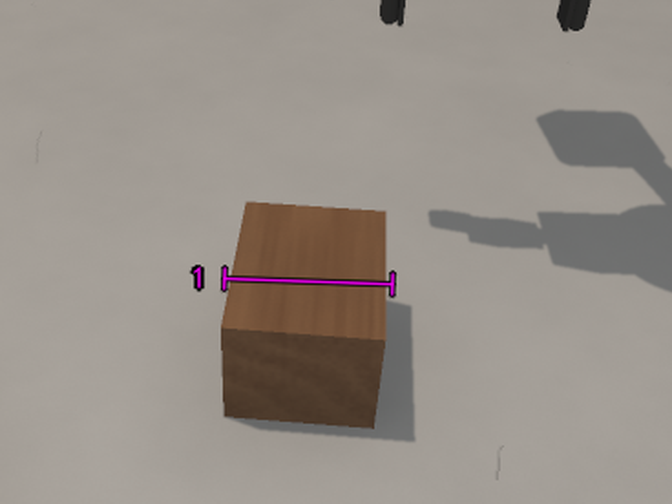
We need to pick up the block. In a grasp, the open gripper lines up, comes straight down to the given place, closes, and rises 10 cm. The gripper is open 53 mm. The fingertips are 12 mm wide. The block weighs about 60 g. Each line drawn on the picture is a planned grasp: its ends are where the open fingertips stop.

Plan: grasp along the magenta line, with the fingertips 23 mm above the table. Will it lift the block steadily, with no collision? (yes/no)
yes
